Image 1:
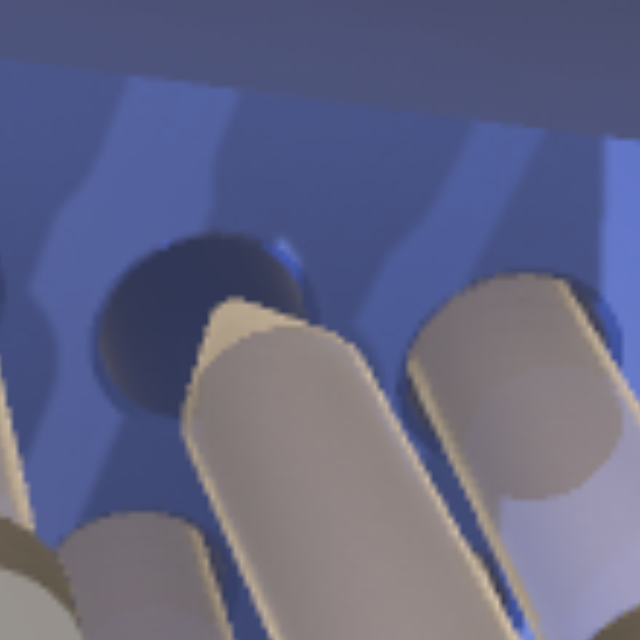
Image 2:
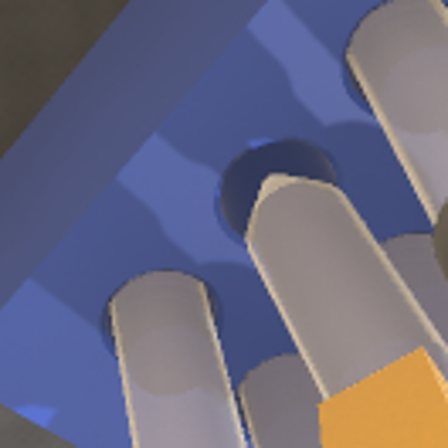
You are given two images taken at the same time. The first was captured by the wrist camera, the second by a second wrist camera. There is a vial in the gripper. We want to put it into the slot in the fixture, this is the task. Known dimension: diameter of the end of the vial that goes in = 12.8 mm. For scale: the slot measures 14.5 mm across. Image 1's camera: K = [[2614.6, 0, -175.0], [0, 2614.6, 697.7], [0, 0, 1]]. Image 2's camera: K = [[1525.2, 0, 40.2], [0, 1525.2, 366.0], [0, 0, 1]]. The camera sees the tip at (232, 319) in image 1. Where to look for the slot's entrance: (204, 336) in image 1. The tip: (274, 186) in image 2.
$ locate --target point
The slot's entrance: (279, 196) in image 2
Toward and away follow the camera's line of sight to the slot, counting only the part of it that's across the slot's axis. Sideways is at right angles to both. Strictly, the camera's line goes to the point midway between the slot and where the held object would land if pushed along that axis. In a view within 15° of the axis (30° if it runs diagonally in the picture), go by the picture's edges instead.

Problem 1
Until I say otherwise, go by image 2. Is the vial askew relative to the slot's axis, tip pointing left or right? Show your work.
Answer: Tip at (274, 186)
30 mm back along its center line: (349, 313)
If it were straight, that would be at (326, 325)
The difference has a component of 25.7 px right
At about 9.71 px/mm, that's 25.7 / 9.71 = 2.6 mm
Its back end leans asin(2.6 / 30) = 5° that way, so its tip points left
Answer: left
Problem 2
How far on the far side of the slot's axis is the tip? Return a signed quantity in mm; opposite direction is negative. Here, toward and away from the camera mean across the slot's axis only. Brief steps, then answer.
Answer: Image 2: tip at (274, 186), slot at (279, 196)
Image 1: tip at (232, 319), slot at (204, 336)
Let g be the gap along the axis, d the offset away from image 2's camera, and s the offset to the right in image 2
s ≈ -0.1 mm
In image 2 it looks -1.4 mm out along the axis: 0.53 g + 0.85 d = -1.4
In image 1 it looks 2.2 mm across the axis (right is positive): -0.88 d + 0.48 s = 2.2
Solving: g = 1.5 mm, d = -2.6 mm
Answer: -2.6
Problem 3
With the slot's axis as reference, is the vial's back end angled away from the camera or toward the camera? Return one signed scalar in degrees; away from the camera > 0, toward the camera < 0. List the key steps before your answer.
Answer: Tip at (274, 186)
30 mm back along its center line: (349, 313)
If it were straight, that would be at (326, 325)
The difference has a component of 3.7 px toward the camera
At about 7.64 px/mm, that's 3.7 / 7.64 = 0.5 mm
Its back end leans asin(0.5 / 30) = 1° that way, so its tip points away from the camera
Answer: -1
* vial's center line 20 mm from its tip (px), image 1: (313, 481)
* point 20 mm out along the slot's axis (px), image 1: (258, 487)
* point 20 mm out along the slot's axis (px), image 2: (312, 285)
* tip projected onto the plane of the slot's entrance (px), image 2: (272, 180)
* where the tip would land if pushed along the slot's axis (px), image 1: (228, 309)
